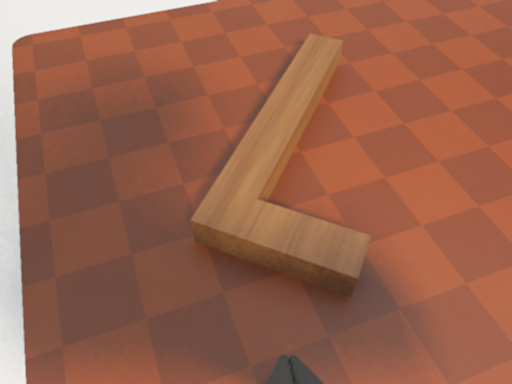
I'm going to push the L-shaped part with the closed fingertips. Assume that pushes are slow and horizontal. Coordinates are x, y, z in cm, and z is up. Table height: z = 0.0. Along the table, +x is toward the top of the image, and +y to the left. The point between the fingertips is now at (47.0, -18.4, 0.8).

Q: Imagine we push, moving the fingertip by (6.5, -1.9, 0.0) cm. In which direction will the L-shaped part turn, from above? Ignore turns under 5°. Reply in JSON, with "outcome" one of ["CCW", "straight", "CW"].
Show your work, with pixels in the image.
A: The push goes from (288, 378) to (327, 215).
In the image, it goes mostly up.
The center of mass is at (285, 148).
The push's line passes right of the center of mass.
Pushing up, right of the center of mass, turns it counterclockwise.
Answer: {"outcome": "CCW"}
